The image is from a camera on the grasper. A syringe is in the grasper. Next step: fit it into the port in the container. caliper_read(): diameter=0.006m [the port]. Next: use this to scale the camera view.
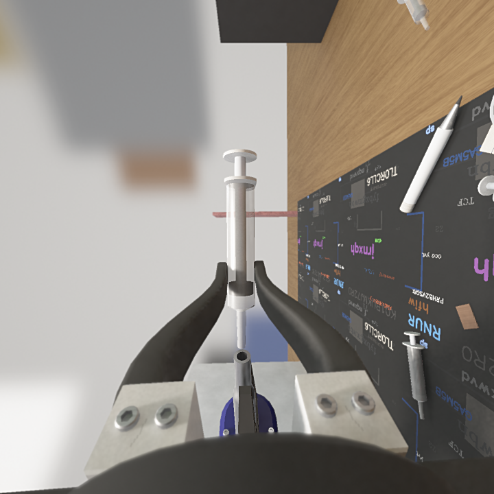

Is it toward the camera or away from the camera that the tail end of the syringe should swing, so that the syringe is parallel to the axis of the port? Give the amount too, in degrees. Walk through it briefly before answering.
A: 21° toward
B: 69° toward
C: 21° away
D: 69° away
If it were straight, the syringe would be seen about 44° from end-on
It's seen about 65° from end-on
Its tail end leans 65 - 44 = 21° away from the camera, so its tip points toward the camera
=> A

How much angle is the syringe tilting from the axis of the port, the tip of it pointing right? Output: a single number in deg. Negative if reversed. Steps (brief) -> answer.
Tip at (241, 347)
50 mm back along its center line: (240, 258)
If it were straight, that would be at (237, 268)
The difference has a component of 4.1 px right
At about 1.95 px/mm, that's 4.1 / 1.95 = 2.1 mm
Its tail end leans asin(2.1 / 50) = 2° that way, so its tip points left
=> -2

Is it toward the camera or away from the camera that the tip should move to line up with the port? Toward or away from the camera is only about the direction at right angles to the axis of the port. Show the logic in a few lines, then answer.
Tip at (241, 347), port at (242, 356)
Gap along the axis ≈ 2.8 mm
Pushed straight in, it lands at (241, 350)
Its miss has a component of 5.4 px away from the camera
Scale that way ≈ 1.45 px/mm
Offset = 5.4 / 1.45 = 3.7 mm
=> toward
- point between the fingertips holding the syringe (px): (240, 268)
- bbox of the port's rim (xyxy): [236, 351, 247, 360]
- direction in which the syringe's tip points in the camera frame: [0.01, 1.00, 0.04]
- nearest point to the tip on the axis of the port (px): (241, 352)
